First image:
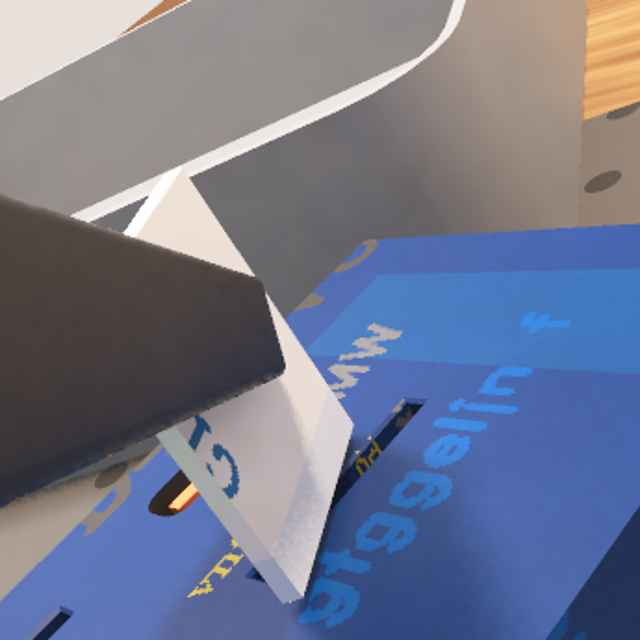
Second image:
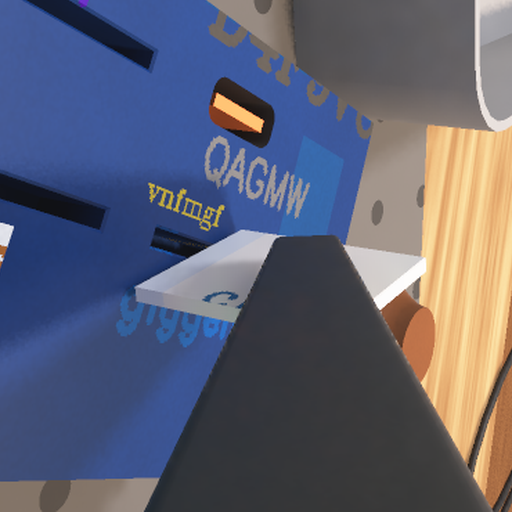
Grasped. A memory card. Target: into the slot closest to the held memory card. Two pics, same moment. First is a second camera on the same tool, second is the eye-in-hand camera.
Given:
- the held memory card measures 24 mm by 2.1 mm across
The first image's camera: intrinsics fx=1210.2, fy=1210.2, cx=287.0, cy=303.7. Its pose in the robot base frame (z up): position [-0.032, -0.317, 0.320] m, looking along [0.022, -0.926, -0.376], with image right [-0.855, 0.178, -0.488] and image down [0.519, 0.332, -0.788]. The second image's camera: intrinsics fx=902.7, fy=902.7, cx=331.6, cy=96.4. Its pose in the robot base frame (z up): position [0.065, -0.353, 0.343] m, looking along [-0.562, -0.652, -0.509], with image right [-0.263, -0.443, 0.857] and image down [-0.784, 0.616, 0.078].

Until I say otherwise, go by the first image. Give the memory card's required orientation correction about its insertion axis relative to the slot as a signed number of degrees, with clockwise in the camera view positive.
31°

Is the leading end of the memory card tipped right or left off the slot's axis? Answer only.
right

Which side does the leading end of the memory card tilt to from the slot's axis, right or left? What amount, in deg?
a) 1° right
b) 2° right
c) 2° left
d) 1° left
b

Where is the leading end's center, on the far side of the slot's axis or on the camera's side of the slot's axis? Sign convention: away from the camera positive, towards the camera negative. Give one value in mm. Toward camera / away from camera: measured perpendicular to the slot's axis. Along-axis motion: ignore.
-4

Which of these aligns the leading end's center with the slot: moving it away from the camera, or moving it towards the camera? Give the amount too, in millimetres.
away, 4 mm

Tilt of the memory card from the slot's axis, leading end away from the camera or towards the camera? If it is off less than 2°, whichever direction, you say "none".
none

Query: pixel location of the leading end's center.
[322, 507]

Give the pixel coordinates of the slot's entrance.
[340, 484]

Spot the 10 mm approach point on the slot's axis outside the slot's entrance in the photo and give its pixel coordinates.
[289, 405]

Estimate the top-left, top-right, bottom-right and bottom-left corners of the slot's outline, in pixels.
[404, 399], [423, 401], [267, 579], [249, 574]

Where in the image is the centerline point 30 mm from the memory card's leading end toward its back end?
[142, 252]

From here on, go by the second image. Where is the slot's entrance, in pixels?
[205, 253]

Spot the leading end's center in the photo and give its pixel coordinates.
[192, 262]

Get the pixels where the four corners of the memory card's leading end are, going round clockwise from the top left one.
[133, 286], [240, 229], [241, 242], [135, 301]

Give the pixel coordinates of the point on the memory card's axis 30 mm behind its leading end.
[372, 295]

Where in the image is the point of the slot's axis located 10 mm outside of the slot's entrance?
[259, 264]

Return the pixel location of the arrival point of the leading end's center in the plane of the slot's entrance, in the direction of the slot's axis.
[186, 261]

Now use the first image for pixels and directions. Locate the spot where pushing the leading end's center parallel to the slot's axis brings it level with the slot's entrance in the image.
[327, 516]

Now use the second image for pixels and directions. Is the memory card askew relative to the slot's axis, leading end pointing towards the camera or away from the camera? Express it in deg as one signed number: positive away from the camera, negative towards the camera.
1

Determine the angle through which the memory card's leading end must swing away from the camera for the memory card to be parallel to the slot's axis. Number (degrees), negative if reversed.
-1
